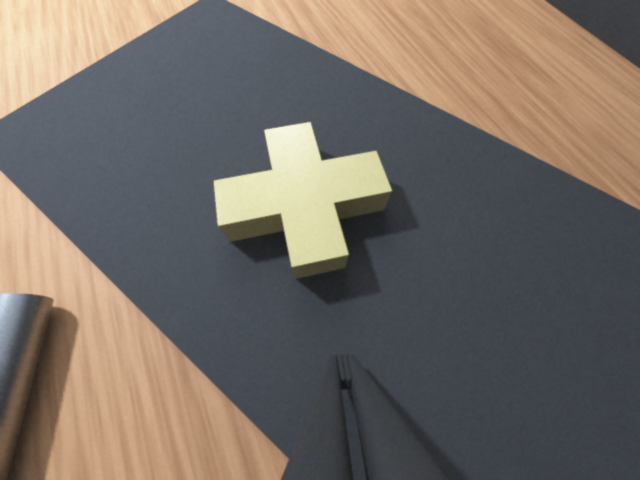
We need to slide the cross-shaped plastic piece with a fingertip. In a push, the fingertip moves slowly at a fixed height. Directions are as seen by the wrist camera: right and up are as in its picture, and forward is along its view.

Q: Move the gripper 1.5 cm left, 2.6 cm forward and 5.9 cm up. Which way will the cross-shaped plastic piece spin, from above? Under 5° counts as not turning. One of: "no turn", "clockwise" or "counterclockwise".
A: no turn

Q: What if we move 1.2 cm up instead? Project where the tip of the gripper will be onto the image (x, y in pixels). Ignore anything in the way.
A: [341, 332]
